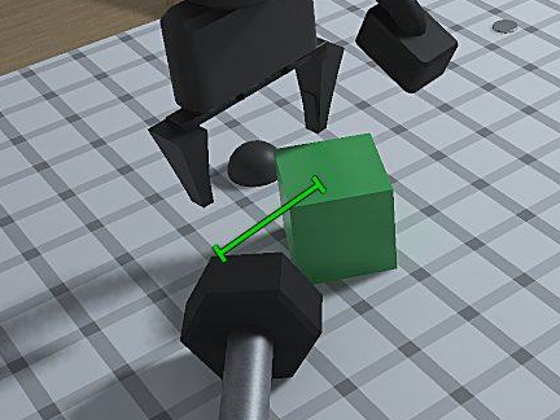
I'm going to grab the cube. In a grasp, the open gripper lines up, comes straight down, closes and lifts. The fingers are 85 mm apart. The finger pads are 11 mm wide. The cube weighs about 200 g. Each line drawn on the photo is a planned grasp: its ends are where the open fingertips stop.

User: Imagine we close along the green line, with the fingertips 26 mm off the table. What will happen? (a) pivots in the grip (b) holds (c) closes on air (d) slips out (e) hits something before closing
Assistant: e
